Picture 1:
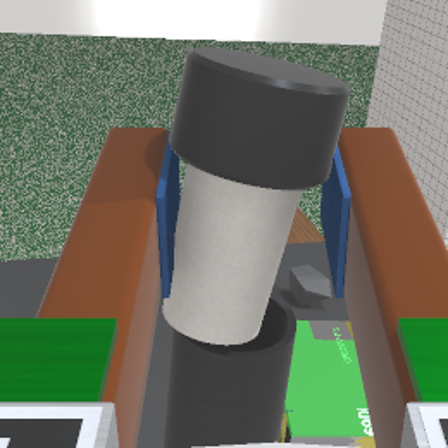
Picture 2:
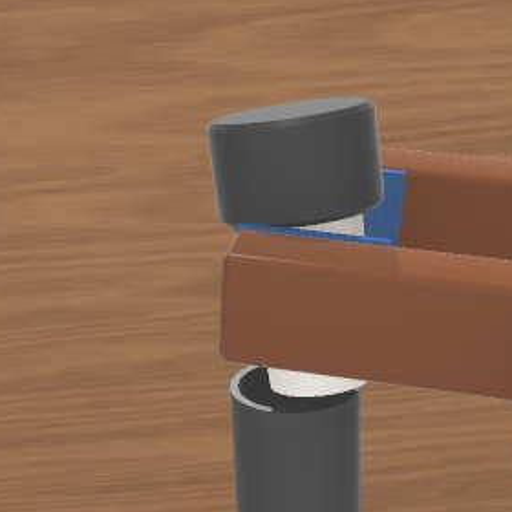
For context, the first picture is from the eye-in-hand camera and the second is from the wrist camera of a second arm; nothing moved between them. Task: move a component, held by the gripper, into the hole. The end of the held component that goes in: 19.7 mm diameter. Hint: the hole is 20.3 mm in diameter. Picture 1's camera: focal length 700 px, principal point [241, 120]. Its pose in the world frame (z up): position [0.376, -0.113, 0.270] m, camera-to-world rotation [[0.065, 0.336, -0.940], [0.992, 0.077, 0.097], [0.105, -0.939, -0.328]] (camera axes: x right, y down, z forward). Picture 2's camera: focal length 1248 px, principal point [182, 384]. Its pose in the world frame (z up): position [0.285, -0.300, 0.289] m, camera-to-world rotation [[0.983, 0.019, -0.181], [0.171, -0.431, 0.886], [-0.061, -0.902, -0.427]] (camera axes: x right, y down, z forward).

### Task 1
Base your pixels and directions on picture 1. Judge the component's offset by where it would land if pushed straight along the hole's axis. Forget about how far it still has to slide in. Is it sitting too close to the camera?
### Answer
Yes
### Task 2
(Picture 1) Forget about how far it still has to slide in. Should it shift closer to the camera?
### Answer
No
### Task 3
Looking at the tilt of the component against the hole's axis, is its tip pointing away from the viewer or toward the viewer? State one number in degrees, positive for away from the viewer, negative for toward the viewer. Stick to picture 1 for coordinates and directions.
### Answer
-7
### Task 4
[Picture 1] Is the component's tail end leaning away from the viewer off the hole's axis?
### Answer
yes
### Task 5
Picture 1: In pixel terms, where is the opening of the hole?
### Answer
[235, 316]
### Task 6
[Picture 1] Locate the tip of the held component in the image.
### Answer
[211, 317]
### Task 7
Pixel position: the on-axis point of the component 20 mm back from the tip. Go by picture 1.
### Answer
[235, 213]
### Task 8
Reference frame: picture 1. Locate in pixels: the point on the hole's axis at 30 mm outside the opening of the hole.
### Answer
[253, 170]
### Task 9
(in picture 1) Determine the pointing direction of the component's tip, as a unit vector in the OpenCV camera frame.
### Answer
[-0.22, 0.95, 0.21]
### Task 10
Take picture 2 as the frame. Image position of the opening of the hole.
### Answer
[294, 383]
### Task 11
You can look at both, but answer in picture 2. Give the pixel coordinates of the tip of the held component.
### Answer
[321, 379]
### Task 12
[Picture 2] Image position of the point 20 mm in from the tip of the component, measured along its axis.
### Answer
[307, 267]
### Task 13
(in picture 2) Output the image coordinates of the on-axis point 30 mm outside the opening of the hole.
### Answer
[290, 223]
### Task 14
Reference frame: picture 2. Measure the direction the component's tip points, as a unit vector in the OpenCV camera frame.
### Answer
[0.15, 0.94, 0.29]
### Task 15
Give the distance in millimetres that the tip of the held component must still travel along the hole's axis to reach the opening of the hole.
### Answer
3 mm
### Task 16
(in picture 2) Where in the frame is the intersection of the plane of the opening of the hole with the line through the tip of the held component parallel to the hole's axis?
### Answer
[321, 396]
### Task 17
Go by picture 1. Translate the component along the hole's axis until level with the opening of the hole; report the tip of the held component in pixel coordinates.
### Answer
[209, 332]
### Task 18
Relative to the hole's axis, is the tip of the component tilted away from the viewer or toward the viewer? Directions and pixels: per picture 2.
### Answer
toward
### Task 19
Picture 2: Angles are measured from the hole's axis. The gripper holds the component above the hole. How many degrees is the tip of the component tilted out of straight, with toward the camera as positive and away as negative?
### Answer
+8°
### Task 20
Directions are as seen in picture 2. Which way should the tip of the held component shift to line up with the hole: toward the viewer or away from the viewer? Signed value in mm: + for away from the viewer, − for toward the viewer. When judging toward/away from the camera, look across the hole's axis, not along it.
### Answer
5
